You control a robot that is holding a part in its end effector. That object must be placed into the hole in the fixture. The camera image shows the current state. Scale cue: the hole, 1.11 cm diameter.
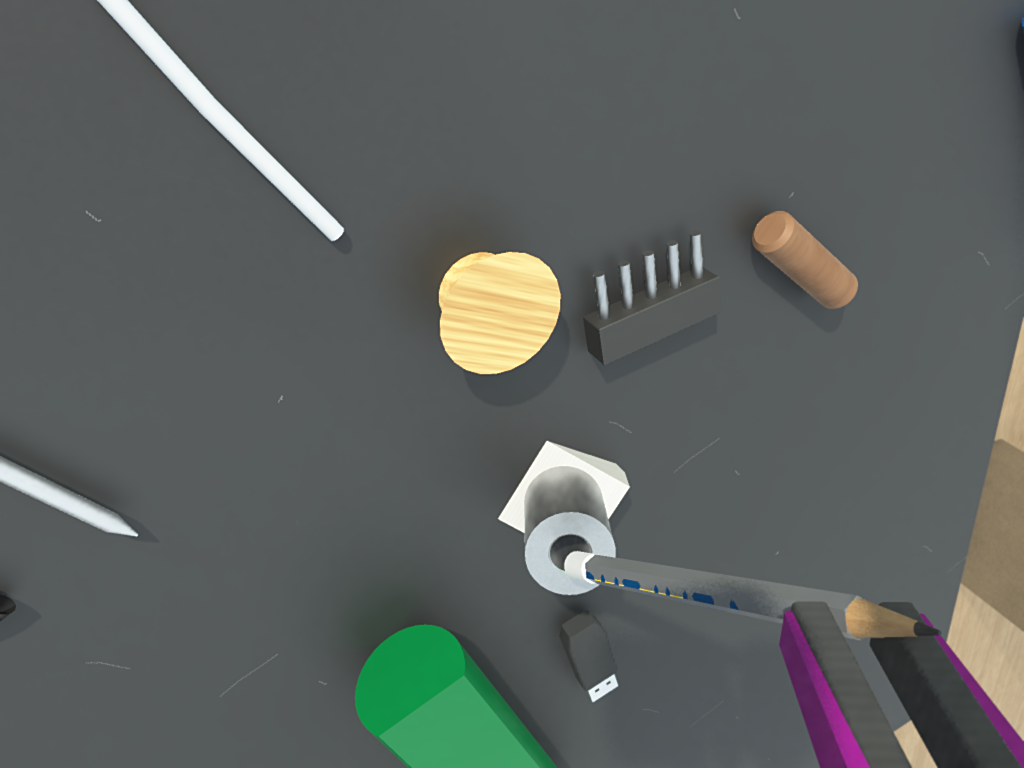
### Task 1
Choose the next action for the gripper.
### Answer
Swing the part's rear end 29° left and 18° away from the camera, pivoting on its leading end. Shift the part 2.4 mm away from the camera. Then guide it straight in.

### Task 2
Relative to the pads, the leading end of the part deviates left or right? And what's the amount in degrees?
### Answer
26° left
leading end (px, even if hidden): [574, 565]
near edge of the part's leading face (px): [571, 555]
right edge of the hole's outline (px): [590, 551]
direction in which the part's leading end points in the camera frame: [-0.45, 0.11, 0.89]
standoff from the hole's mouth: 11.1 mm
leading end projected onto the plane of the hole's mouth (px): [571, 545]
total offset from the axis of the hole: 2.5 mm
